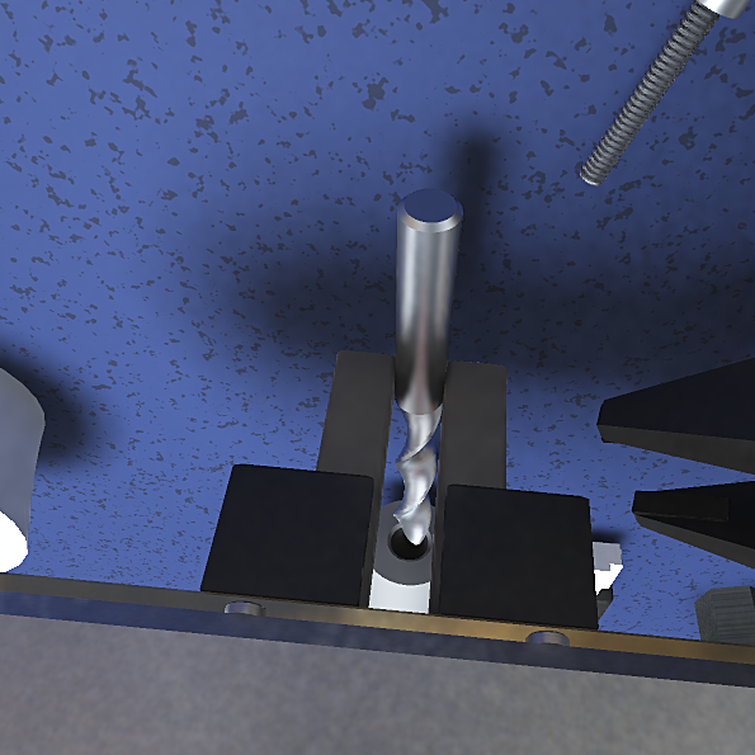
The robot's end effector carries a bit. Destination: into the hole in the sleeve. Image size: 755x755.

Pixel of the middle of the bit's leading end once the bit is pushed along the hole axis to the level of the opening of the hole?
[409, 540]
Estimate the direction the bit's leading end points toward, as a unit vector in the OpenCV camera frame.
[-0.02, 0.58, 0.82]
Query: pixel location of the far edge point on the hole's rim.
[411, 524]
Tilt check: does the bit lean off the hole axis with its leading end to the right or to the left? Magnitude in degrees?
right, 1 degree
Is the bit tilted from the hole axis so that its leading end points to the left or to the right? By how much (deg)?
right, 1 degree
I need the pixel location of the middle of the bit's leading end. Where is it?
[411, 529]
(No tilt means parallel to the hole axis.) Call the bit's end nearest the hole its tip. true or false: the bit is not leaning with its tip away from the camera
false
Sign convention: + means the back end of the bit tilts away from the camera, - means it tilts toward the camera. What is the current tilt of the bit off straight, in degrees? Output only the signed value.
-2
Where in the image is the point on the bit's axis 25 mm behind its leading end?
[414, 474]
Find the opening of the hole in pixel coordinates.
[409, 541]
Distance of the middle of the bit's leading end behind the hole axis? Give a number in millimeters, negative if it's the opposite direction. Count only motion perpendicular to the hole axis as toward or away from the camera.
0.0
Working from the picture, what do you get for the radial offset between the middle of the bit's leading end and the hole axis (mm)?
0.1 mm
